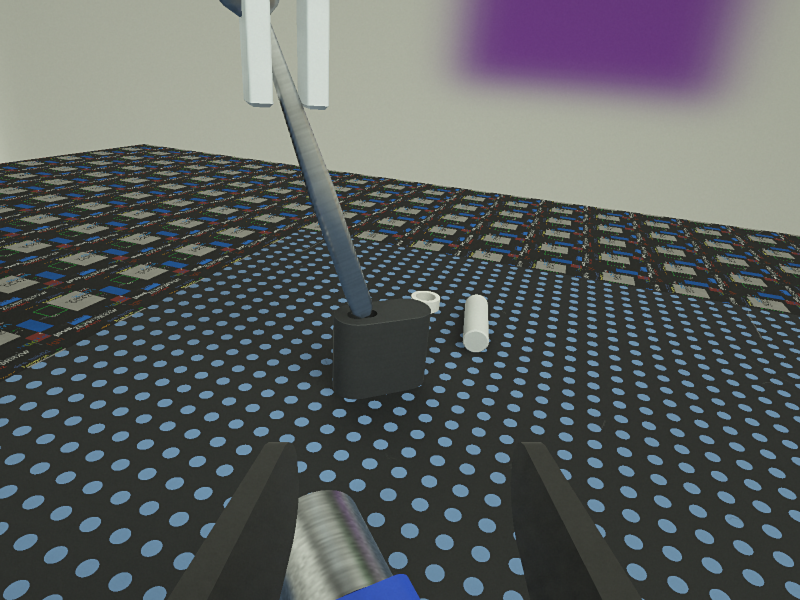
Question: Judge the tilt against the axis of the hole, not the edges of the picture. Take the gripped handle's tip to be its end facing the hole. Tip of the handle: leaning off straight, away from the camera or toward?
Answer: Away

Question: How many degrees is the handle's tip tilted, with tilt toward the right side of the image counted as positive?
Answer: 18°

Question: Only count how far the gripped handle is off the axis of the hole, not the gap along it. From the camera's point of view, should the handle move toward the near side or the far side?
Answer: Toward the far side.

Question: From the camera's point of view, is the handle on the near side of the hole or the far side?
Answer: The near side.

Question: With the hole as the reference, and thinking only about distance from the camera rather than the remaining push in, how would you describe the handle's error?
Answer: Closer to the camera than the target

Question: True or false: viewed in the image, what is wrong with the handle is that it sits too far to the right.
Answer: True

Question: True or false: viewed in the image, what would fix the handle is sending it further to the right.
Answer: False

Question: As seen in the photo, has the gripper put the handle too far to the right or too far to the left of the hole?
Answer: It has put it too far to the right.
